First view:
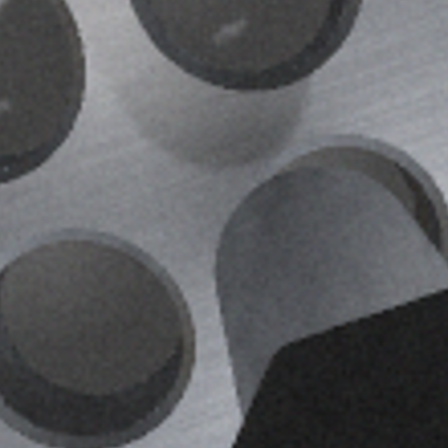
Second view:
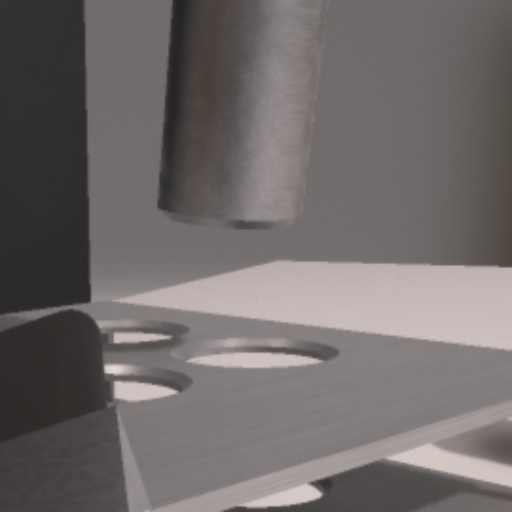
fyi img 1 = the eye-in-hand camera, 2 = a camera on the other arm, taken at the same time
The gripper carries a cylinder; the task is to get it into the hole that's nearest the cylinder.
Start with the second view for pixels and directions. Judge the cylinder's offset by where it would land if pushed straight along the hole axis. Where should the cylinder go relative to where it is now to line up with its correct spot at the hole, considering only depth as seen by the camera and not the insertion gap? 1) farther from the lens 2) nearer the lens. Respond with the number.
1
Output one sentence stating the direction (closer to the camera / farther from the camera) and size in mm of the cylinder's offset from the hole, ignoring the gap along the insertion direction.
The cylinder is 1.9 mm closer to the camera.
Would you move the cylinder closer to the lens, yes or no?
No
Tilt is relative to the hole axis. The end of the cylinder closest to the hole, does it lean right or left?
It leans left.
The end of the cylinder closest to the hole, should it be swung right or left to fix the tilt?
It should be swung right.
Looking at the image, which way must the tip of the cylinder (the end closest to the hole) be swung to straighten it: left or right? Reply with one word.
right
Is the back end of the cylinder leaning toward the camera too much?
Yes
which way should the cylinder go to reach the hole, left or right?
right
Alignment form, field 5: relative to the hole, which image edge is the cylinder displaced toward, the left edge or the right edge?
Left edge
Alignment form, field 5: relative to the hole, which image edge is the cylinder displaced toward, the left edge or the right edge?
Left edge
